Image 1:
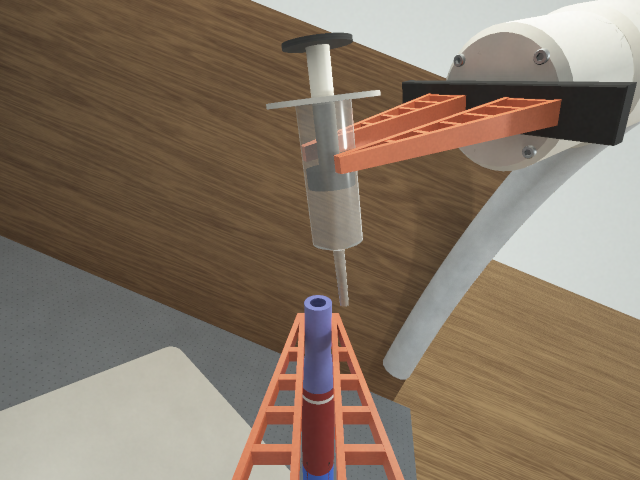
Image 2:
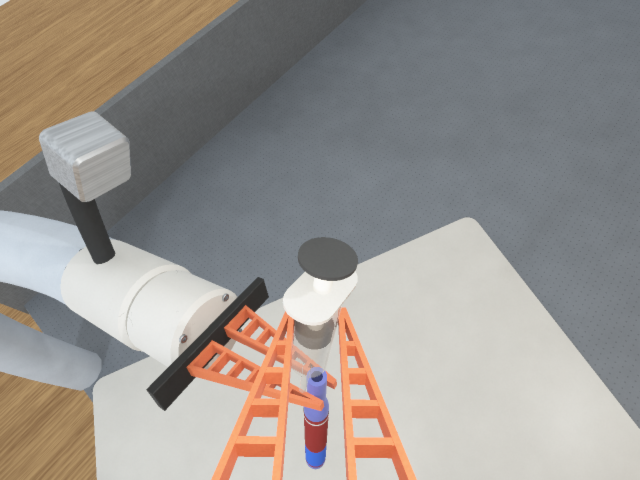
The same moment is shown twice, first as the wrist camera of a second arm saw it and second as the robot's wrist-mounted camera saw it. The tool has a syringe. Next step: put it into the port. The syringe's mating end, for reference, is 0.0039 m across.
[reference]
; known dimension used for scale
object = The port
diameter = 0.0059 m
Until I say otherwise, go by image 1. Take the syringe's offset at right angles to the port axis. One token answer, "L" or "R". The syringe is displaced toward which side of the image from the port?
R

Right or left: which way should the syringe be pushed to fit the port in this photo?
It should be pushed to the left.

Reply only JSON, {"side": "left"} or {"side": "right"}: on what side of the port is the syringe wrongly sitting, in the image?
{"side": "right"}

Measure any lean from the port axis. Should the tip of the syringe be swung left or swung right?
It should be swung left.

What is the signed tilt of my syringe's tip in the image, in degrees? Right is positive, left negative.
7°

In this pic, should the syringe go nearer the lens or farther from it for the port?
Farther

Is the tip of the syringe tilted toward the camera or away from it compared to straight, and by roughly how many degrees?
Toward the camera, 3°

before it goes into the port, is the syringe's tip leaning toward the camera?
yes

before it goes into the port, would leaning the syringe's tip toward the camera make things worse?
yes
